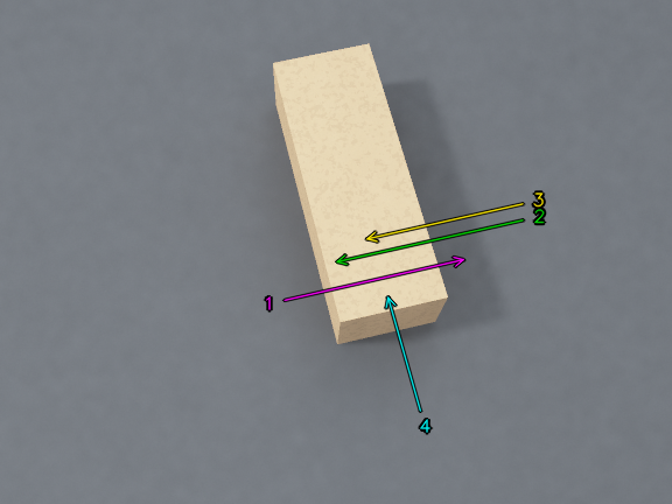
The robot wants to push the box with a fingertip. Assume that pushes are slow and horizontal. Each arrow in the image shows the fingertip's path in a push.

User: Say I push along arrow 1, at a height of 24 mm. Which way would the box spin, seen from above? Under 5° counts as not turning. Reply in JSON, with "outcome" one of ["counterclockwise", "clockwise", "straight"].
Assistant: {"outcome": "counterclockwise"}
